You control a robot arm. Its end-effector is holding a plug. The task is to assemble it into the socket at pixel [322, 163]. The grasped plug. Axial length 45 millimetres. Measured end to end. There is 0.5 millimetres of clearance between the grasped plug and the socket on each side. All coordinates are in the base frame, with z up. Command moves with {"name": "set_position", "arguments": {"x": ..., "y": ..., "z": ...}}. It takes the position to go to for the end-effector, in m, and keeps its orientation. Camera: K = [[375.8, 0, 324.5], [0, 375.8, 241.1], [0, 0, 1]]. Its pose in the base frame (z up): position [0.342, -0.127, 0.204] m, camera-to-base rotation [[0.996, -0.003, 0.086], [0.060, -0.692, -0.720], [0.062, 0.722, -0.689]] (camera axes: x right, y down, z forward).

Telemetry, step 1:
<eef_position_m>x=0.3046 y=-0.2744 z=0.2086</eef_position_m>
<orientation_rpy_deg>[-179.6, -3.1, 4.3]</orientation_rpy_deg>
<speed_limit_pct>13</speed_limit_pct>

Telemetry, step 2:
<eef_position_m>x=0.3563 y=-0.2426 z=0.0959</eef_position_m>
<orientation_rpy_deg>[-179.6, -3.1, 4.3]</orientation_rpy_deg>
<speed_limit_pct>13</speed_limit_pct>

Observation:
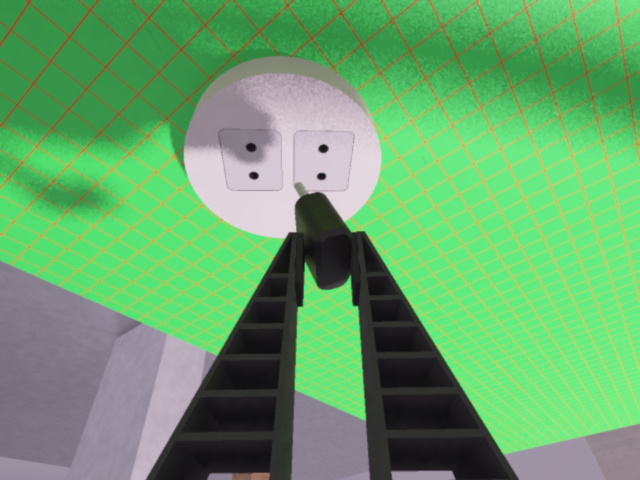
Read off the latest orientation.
[-179.6, -3.1, 4.3]
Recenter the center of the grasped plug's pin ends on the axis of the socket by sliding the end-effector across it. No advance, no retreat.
{"name": "set_position", "arguments": {"x": 0.3704, "y": -0.2504, "z": 0.0959}}
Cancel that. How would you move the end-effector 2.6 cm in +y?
{"name": "set_position", "arguments": {"x": 0.3563, "y": -0.2166, "z": 0.0959}}
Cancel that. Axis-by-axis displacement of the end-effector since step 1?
x=0.0517 y=0.0318 z=-0.1127
